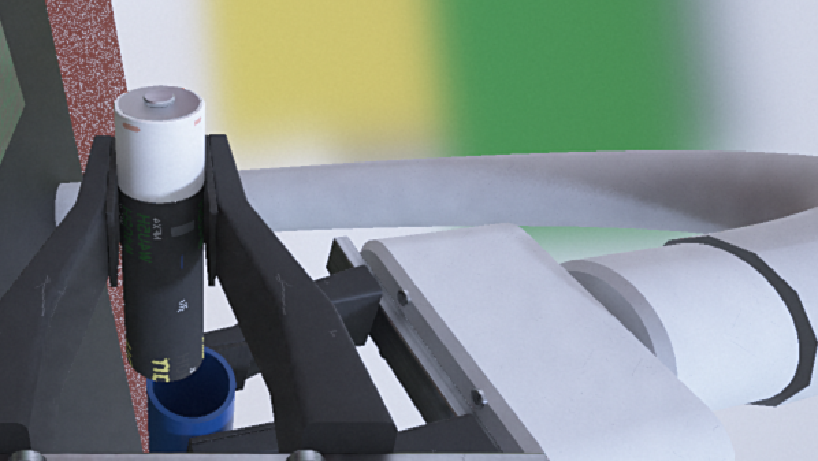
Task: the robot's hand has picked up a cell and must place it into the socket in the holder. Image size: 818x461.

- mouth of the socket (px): (190, 381)
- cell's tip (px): (164, 352)
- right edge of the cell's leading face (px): (203, 352)
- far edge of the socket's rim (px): (190, 348)
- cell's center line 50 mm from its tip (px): (160, 166)
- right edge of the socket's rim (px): (230, 382)
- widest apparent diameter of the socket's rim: 78 px
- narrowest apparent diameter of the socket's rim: 68 px
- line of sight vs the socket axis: 36 deg
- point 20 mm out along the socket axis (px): (191, 326)
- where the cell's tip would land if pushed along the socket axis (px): (165, 391)
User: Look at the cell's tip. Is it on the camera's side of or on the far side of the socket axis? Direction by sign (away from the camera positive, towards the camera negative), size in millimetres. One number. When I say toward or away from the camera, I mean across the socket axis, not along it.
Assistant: -3
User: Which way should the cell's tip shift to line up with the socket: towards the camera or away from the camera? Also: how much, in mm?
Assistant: away, 3 mm
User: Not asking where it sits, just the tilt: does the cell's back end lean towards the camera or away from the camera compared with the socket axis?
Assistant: away
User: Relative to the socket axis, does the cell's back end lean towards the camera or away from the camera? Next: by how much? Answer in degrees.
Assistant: away, 8 deg
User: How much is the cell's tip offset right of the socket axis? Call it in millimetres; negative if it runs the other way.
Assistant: -6
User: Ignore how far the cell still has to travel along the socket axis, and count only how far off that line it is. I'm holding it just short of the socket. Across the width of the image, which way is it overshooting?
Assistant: To the left.
